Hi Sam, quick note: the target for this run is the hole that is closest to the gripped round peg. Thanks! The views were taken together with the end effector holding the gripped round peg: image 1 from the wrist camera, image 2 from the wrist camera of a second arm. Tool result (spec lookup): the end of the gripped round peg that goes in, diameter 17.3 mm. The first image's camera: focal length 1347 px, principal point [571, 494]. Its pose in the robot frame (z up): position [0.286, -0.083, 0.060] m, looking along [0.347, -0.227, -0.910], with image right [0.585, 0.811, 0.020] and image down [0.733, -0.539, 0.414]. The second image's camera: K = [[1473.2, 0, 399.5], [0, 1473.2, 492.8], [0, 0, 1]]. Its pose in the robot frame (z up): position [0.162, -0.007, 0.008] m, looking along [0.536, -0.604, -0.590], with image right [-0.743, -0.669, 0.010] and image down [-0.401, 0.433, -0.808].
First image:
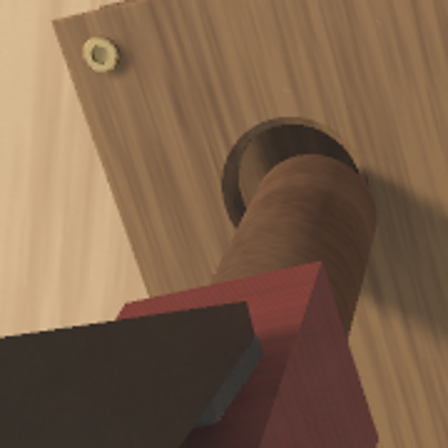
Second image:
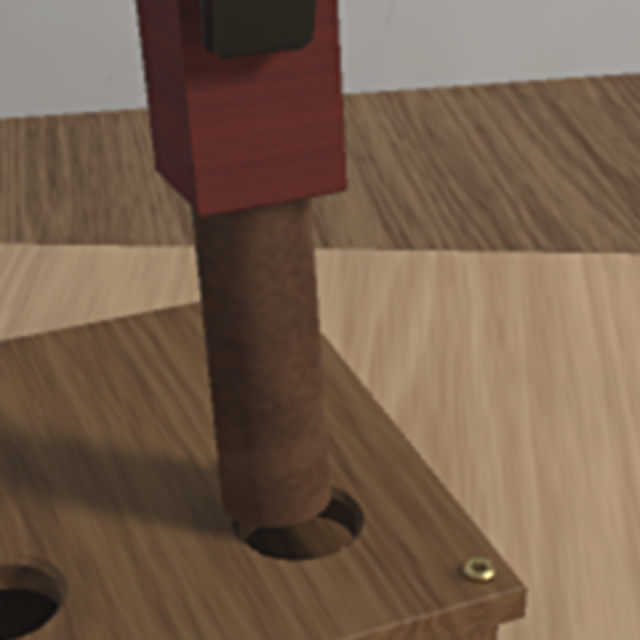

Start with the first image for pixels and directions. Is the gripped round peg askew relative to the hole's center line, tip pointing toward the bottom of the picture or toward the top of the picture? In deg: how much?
6 degrees up
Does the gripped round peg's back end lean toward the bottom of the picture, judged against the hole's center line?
Yes
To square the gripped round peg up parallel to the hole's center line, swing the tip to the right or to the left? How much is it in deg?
1 degree right
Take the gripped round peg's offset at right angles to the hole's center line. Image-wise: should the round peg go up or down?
Up
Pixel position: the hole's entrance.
[296, 192]
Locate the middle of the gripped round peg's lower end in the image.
[316, 214]
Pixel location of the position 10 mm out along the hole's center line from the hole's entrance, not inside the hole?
[283, 207]
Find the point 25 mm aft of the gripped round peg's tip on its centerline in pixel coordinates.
[291, 279]
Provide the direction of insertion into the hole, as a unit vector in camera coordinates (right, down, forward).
[-0.02, -0.41, 0.91]
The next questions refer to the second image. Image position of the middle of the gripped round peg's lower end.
[276, 498]
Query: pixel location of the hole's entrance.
[298, 519]
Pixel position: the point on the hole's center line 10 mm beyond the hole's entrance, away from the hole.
[296, 468]
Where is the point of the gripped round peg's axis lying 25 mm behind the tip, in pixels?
[264, 356]
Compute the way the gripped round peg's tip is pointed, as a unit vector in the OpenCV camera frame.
[0.03, 0.86, 0.51]
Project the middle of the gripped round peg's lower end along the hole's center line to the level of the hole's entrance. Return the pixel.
[277, 512]
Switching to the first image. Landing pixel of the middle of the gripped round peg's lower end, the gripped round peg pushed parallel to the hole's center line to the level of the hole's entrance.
[318, 210]
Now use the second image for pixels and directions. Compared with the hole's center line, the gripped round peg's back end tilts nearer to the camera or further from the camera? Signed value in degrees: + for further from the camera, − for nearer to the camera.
6
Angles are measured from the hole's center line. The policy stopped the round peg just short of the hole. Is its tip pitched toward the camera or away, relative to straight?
Its tip is pitched toward the camera.
